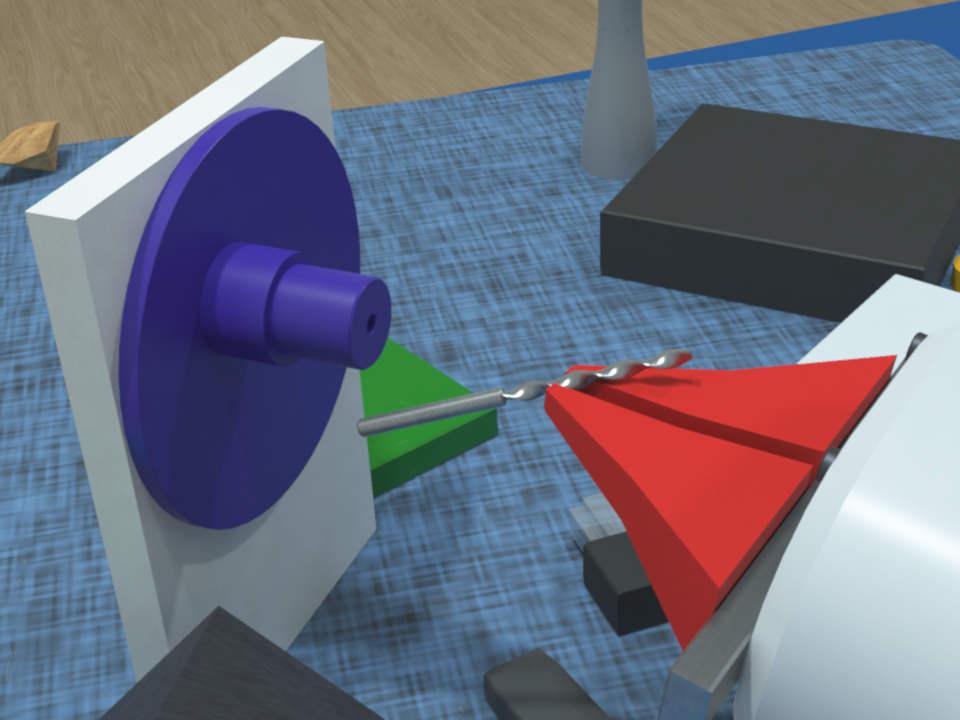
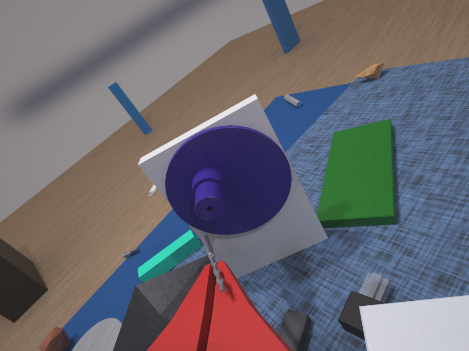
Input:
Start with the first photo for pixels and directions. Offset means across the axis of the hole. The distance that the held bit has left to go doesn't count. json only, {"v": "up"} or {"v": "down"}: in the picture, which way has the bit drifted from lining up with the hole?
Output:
{"v": "down"}
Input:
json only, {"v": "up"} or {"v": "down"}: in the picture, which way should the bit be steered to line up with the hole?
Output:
{"v": "up"}
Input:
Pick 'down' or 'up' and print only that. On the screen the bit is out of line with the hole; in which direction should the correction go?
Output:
up
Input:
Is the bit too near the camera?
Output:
Yes
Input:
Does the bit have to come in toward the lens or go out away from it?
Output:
out
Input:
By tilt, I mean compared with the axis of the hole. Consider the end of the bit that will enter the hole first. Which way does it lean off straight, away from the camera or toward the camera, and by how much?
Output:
Toward the camera, 5°
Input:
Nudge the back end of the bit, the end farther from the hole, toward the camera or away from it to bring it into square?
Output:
Toward the camera
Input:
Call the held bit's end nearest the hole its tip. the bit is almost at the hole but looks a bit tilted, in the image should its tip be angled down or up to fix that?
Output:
its tip should be angled up.
